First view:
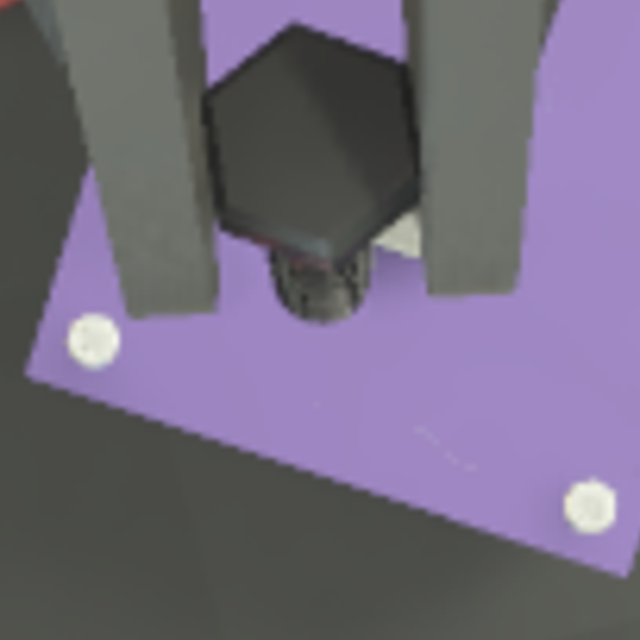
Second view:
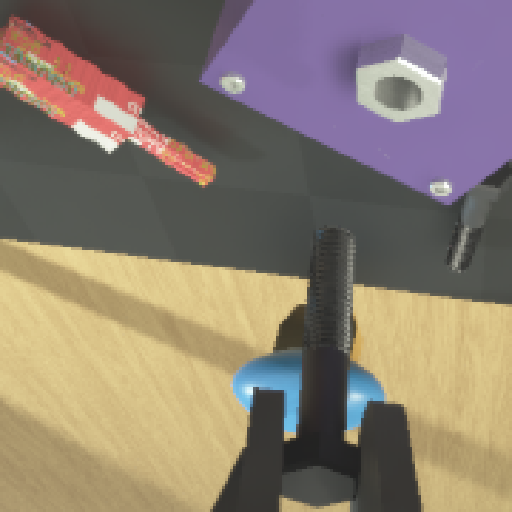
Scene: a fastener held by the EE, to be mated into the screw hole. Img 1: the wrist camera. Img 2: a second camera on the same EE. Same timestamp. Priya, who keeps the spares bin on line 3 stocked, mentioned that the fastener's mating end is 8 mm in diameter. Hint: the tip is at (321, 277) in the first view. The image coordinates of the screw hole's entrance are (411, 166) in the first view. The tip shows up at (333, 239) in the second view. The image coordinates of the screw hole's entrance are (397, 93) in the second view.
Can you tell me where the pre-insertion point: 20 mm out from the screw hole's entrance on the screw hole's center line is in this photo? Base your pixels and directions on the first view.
(392, 174)

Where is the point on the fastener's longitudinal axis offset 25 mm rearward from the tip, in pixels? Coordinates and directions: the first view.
(318, 219)

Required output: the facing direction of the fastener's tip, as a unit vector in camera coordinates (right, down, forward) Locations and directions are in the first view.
[-0.02, 0.15, 0.99]

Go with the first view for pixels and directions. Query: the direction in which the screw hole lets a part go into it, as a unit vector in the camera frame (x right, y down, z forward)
[0.09, -0.09, 0.99]

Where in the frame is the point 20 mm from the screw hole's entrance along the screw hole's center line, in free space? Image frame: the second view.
(378, 182)

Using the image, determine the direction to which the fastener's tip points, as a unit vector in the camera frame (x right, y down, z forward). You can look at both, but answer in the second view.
[0.05, -0.79, 0.61]

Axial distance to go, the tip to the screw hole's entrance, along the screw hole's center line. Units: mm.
29.0 mm

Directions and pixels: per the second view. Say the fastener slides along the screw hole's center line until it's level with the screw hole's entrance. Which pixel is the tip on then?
(363, 112)

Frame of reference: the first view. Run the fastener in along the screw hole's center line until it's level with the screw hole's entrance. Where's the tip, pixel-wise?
(359, 252)

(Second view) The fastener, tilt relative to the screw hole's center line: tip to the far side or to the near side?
far side

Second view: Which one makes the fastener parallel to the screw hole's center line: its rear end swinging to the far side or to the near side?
far side

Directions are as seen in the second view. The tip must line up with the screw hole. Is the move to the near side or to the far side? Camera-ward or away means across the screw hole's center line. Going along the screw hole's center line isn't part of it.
near side

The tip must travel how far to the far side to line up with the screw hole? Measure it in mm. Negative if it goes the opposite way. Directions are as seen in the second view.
-7.5
